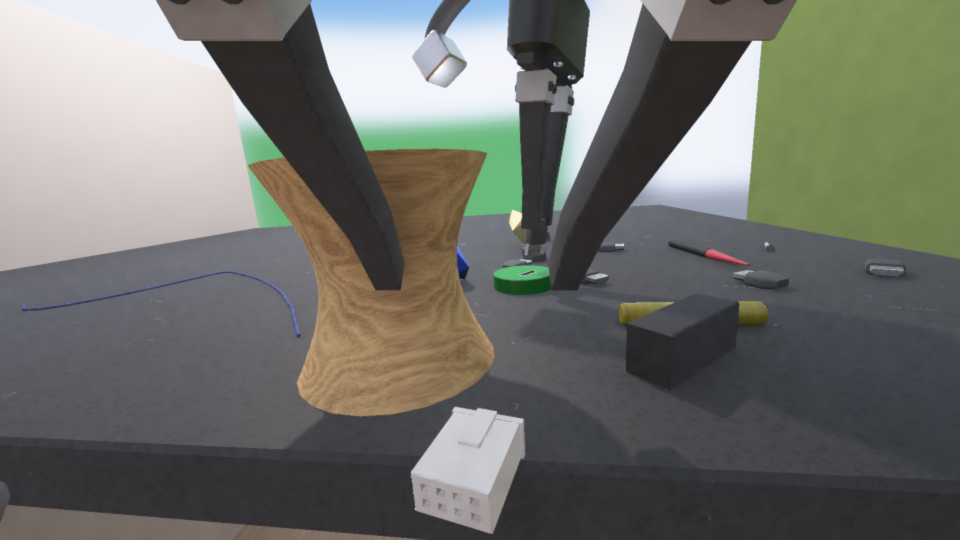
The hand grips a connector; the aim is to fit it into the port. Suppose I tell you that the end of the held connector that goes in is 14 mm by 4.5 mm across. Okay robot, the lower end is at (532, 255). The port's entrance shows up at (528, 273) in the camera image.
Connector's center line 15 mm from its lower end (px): (536, 235)
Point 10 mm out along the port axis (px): (527, 259)
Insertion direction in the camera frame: [0.07, 0.98, 0.21]
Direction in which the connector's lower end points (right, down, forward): [-0.12, 0.97, 0.22]
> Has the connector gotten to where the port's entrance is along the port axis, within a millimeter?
No
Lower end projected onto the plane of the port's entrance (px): (533, 271)
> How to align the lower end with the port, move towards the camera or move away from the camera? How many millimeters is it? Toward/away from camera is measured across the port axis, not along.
Unclear from this view: somewhere between 6.0 mm towards and 7.0 mm away. A closer look or another angle would help.
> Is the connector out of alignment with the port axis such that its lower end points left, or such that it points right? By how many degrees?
Left, 10.9°
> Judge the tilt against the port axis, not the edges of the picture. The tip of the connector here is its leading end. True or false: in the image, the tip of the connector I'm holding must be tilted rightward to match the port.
True
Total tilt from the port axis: 11.0°
